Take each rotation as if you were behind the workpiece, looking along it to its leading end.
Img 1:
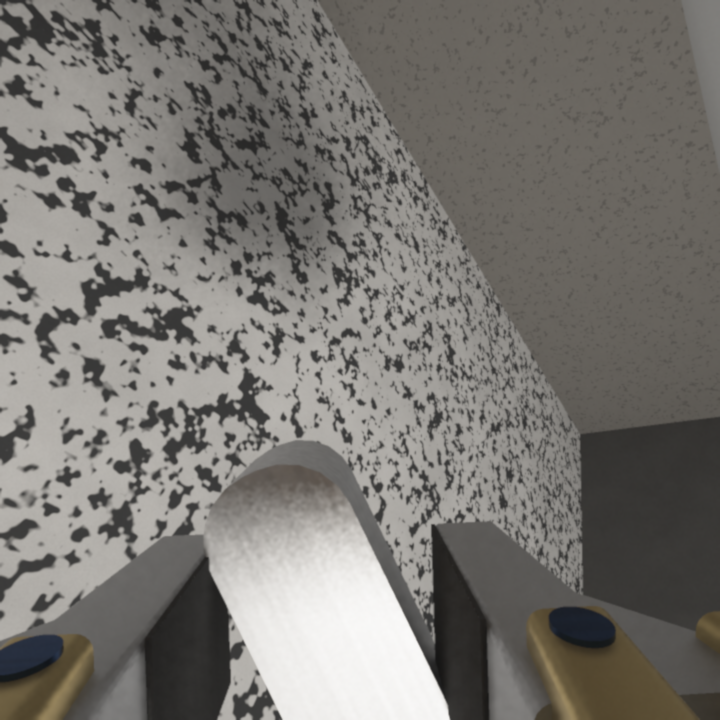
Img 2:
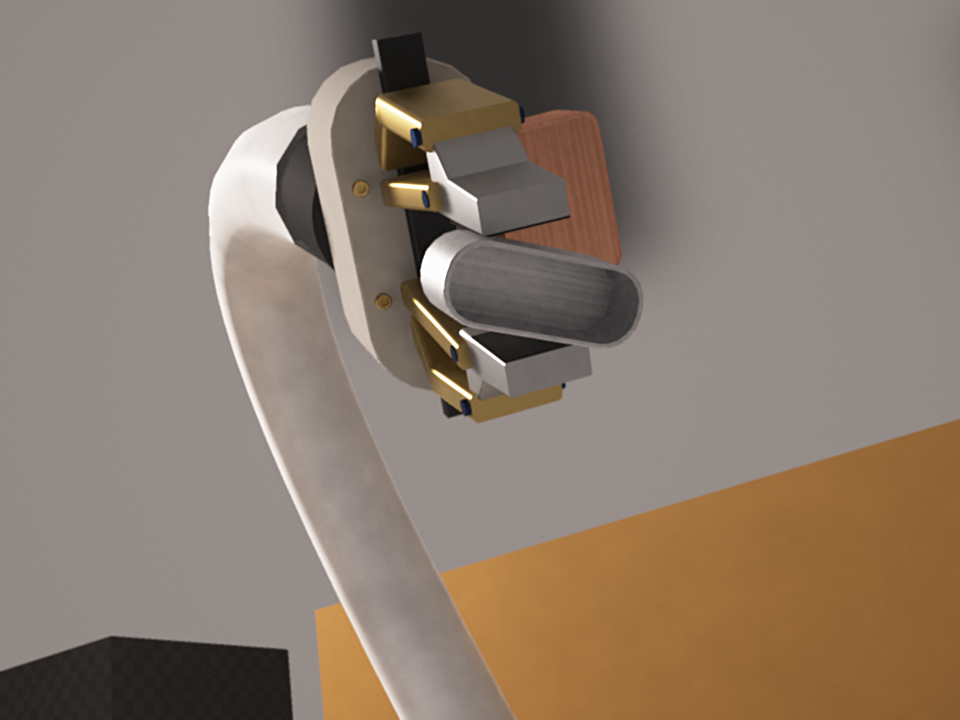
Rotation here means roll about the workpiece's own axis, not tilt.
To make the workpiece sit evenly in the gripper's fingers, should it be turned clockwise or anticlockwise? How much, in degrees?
Clockwise, 24°

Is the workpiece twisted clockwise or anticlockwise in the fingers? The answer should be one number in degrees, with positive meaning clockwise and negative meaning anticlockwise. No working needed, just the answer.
-24
